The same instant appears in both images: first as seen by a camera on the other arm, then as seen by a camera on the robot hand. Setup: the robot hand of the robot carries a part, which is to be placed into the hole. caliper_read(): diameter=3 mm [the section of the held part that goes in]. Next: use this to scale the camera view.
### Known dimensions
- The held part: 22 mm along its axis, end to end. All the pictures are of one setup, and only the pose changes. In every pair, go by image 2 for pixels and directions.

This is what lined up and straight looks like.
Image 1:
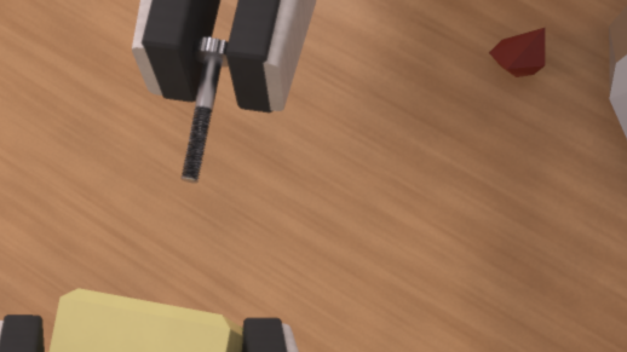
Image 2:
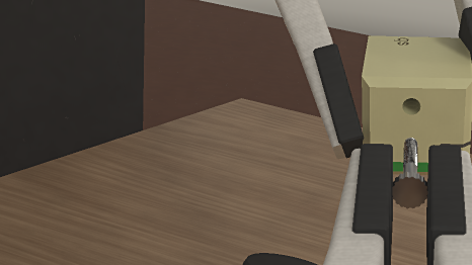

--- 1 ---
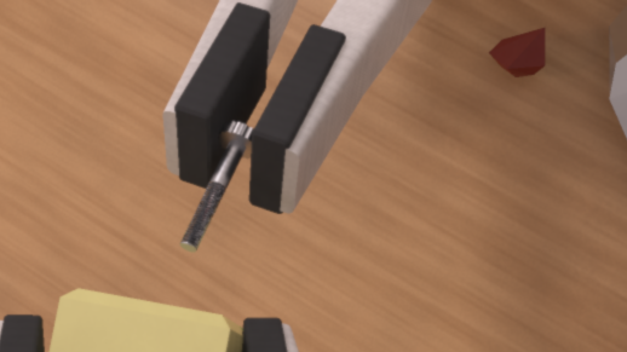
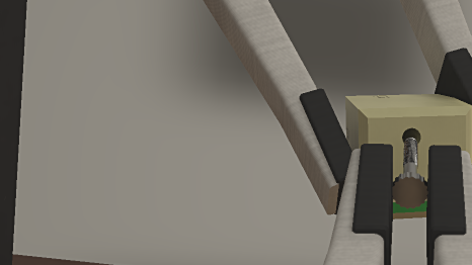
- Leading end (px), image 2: [410, 143]
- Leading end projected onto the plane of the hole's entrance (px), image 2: [403, 137]
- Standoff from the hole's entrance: 9.6 mm
